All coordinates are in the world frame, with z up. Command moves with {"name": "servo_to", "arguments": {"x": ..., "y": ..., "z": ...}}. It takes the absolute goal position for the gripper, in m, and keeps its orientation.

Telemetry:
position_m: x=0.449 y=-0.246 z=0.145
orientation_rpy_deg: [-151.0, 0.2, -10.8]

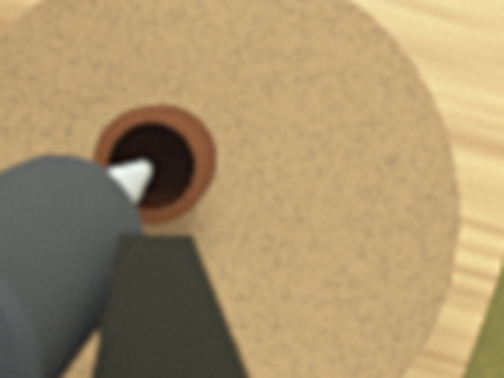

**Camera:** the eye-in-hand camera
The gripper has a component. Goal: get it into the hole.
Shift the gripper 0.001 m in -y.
{"name": "servo_to", "arguments": {"x": 0.449, "y": -0.247, "z": 0.145}}
